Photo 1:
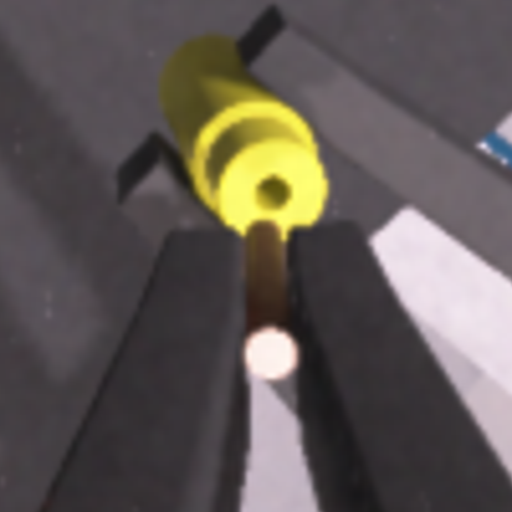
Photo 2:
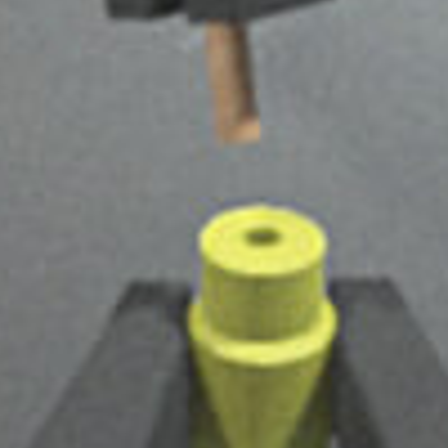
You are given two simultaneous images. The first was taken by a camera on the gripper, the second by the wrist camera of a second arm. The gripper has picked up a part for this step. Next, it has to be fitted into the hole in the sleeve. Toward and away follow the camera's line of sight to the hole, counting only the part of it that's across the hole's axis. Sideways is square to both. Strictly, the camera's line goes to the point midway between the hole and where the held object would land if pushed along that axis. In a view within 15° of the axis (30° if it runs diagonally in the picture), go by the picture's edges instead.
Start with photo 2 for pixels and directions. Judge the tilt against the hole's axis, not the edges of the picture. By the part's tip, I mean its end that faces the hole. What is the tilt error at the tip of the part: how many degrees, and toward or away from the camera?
11° toward the camera

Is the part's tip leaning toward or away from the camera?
It's leaning toward the camera.

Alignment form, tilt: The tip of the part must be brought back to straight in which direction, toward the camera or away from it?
The tip must be brought back 11° away from the camera.

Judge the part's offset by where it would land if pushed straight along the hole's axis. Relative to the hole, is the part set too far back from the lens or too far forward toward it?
Too far back from the lens, 2.6 mm.

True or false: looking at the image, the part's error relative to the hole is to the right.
False

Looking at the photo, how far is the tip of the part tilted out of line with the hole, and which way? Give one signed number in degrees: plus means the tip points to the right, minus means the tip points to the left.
6°
